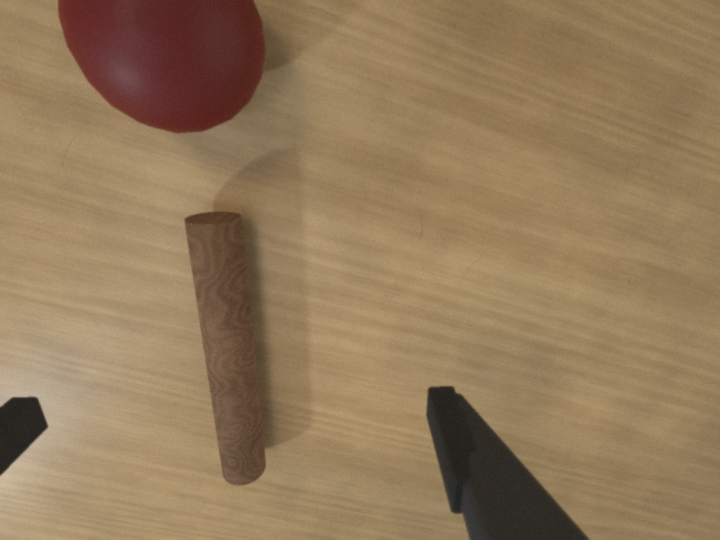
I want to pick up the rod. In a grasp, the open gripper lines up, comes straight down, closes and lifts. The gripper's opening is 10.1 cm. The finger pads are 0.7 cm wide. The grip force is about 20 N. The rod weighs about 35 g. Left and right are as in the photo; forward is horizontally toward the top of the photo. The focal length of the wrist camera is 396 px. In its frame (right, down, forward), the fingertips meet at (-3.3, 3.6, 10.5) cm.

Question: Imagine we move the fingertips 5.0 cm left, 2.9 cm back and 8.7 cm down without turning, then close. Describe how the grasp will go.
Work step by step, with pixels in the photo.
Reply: Open fingertips: (84, 339) and (290, 334)
Their height above the table: 0.5 cm
Way in: clear.
The fingers overlap it by 1.9 cm from their tips.
Width at the pads: 2.4 cm
Once gripped, the pads press on it about 5° from head-on.
Weight: about 35 g
Center of mass: (231, 358), 0.8 cm horizontally from the middle of where it's gripped
The pads can hold that.
Answer: It's held firmly, and lifts cleanly.

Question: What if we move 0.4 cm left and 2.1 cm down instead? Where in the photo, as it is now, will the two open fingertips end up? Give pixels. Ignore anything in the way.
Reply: (80, 366) and (401, 358)

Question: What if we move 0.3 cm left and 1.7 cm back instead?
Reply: (51, 460) and (413, 450)

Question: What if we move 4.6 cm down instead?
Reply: (133, 326) and (404, 320)

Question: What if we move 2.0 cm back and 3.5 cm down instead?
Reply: (128, 389) and (406, 382)

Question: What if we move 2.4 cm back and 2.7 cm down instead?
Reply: (119, 414) and (408, 407)

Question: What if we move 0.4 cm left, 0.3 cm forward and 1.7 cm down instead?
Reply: (71, 364) and (405, 356)

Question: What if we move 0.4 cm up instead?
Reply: (34, 421) and (429, 410)
